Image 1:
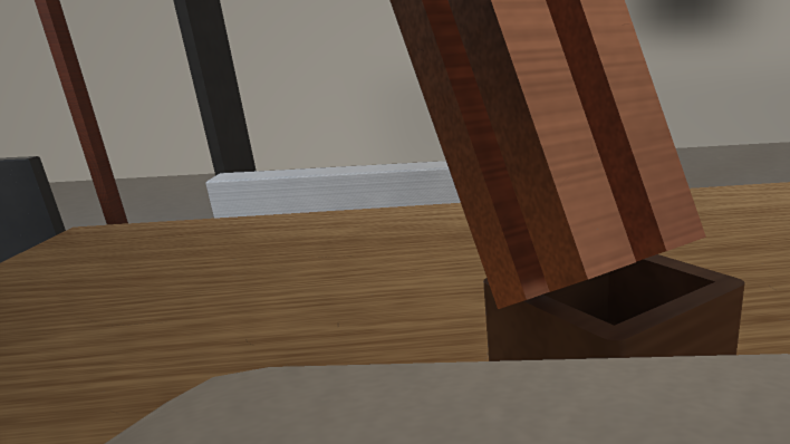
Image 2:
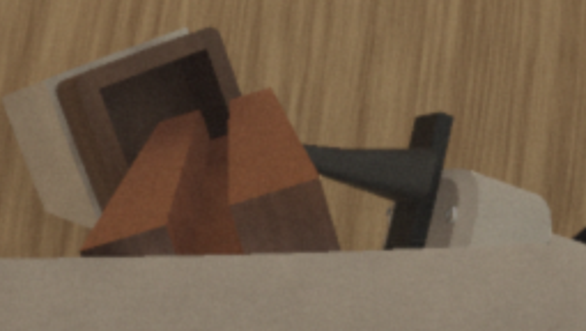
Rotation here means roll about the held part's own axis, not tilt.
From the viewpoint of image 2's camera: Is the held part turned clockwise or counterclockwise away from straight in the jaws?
Counterclockwise
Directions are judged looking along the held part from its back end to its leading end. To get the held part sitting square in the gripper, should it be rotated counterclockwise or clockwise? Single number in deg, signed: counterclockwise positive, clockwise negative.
-16
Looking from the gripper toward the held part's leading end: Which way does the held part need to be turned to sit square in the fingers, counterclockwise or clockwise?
Clockwise
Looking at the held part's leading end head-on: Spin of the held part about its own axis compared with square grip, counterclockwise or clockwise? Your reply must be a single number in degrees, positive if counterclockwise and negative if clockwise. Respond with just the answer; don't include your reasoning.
-16
